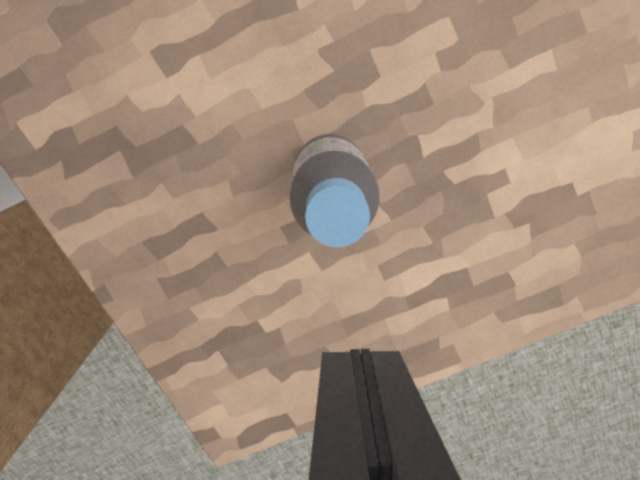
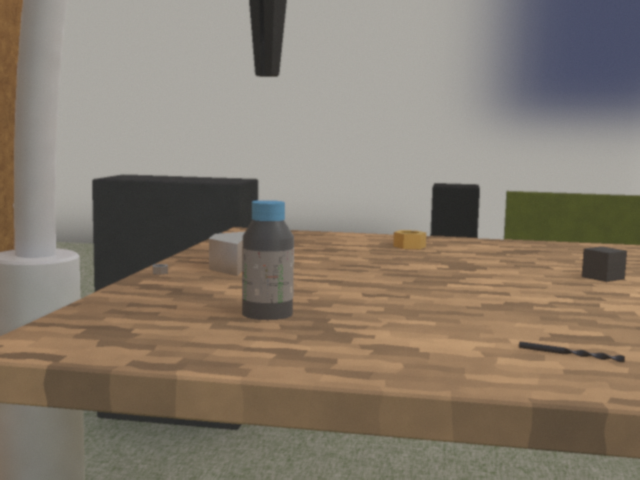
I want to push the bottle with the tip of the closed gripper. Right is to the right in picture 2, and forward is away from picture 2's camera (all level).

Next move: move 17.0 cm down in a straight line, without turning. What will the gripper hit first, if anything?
The bottle
